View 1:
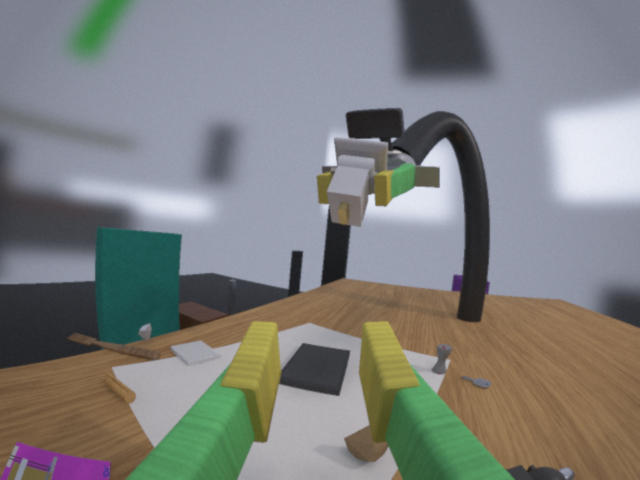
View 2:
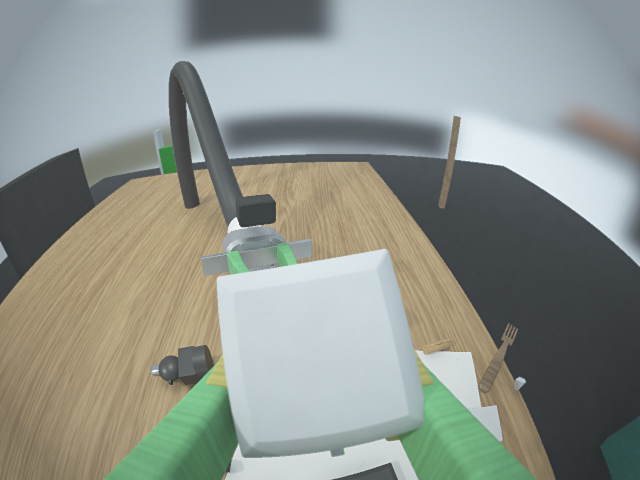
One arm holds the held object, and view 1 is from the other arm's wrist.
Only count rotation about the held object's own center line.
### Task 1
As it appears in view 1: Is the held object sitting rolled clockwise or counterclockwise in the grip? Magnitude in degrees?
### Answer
10 deg clockwise
